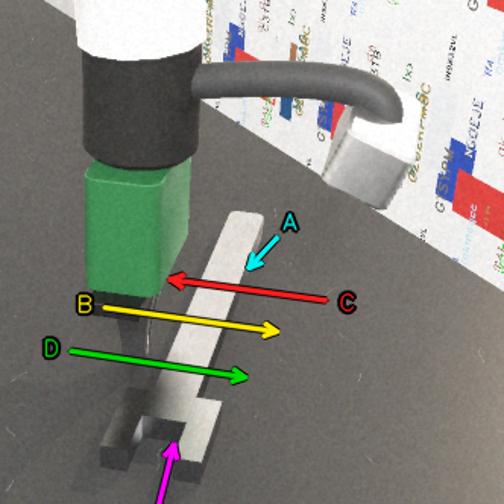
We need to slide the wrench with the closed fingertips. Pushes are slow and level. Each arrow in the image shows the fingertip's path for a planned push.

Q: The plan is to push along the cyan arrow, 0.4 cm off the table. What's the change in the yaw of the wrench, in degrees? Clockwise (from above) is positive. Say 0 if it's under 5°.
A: 0
